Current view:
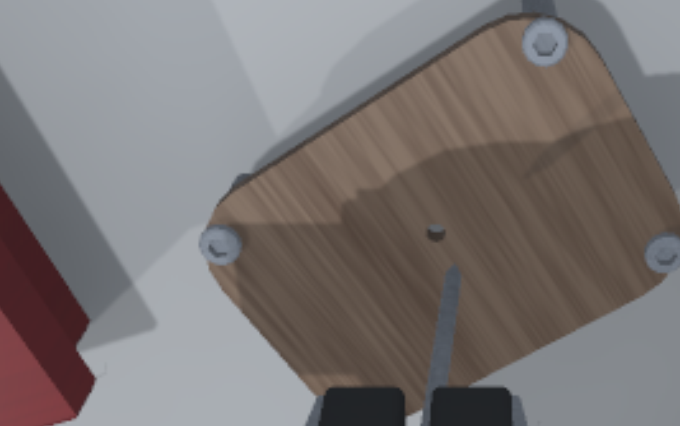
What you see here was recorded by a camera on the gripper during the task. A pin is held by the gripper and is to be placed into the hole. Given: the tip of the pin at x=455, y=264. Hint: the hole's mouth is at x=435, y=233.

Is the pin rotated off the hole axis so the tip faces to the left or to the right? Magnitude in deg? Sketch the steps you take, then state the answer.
Tip at x=455, y=264
30 mm back along its center line: x=437, y=379
If it were straight, that would be at x=449, y=380
The difference has a component of 11.8 px to the left
At about 8.18 px/mm, that's 11.8 / 8.18 = 1.4 mm
Its rear end leans asin(1.4 / 30) = 3° that way, so its tip points to the right
=> Right, 3°
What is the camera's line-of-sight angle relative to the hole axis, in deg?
26°
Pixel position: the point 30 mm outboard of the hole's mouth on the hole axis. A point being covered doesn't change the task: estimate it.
x=427, y=334
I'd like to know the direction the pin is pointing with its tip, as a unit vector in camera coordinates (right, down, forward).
[0.05, -0.58, 0.81]
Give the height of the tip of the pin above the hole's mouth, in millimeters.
10.8 mm
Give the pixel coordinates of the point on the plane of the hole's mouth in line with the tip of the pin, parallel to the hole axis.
x=456, y=232
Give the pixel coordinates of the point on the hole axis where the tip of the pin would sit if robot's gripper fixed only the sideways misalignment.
x=433, y=265
